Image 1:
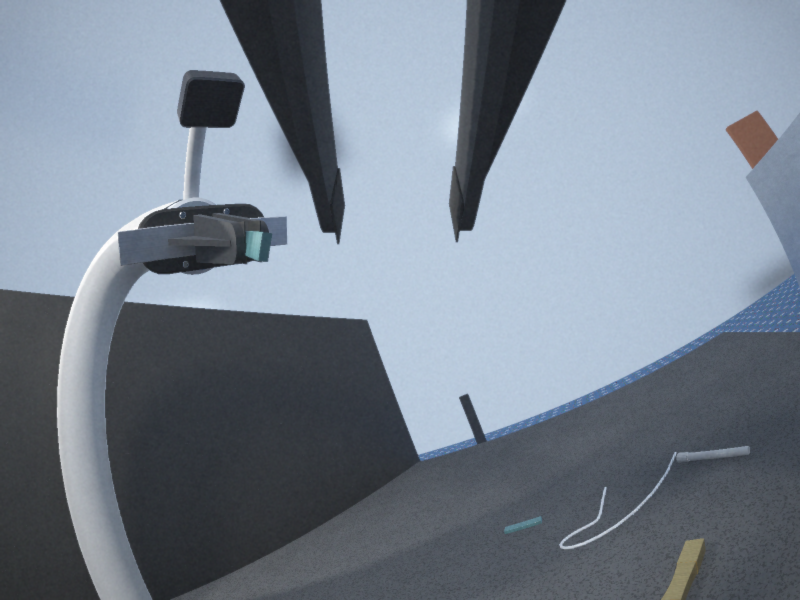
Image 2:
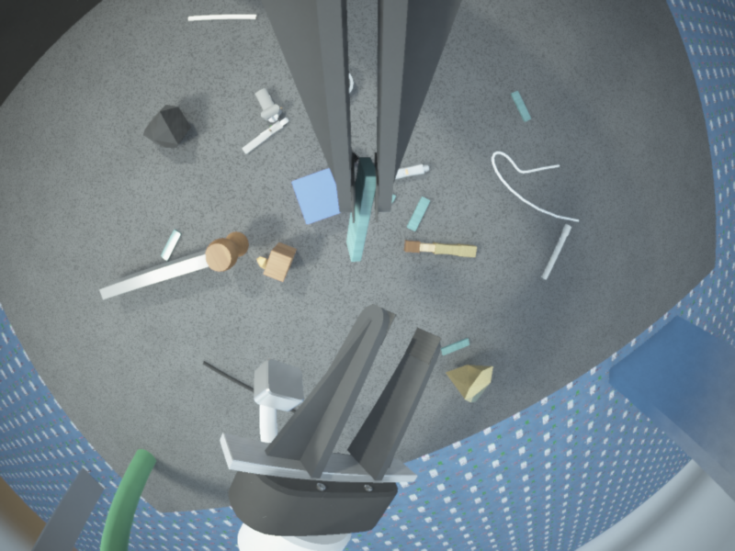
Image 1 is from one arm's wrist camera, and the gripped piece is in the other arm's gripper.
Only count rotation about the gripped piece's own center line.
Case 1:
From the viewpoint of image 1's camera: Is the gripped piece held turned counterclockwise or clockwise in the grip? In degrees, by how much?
Clockwise, 12°
